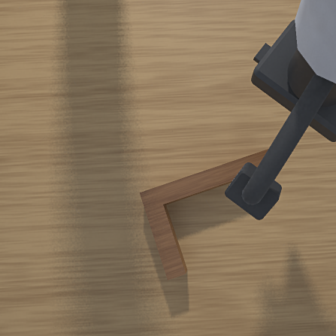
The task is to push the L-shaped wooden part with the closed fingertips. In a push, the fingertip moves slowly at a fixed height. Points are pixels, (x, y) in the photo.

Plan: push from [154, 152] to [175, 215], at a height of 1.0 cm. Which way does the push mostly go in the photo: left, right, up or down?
down

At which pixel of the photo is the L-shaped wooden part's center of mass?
[193, 200]

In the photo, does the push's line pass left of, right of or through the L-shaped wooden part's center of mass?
Left of it

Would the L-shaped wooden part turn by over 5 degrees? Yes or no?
Yes
